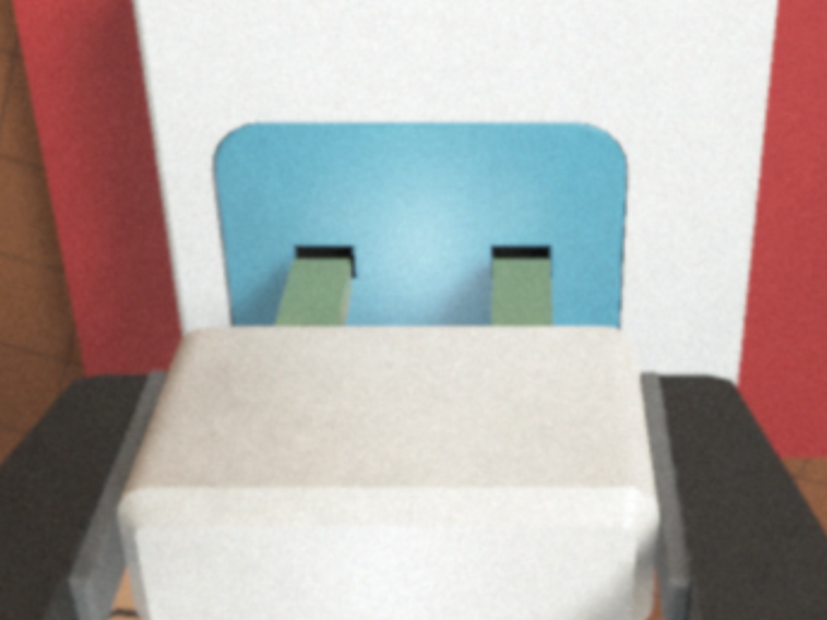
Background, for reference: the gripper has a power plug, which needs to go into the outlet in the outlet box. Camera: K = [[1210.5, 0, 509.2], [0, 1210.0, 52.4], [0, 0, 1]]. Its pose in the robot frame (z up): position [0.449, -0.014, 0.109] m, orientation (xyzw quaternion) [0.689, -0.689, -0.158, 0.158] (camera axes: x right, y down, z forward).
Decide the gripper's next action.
It's lined up and straight, so guide it straight in.
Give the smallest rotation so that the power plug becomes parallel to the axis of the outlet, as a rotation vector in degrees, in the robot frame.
[0, 0, 0]
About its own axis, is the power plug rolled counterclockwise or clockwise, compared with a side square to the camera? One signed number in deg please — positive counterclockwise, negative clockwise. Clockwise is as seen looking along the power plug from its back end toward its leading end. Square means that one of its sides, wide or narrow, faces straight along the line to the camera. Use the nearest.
7
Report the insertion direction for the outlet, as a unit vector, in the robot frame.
[0.00, 0.00, -1.00]
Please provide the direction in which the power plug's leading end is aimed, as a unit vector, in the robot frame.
[0.00, 0.00, -1.00]
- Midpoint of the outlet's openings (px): [423, 262]
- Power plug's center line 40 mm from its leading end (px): [390, 566]
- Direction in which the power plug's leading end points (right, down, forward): [0.00, -0.44, 0.90]
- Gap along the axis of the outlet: 1.8 mm
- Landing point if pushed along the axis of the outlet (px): [423, 262]
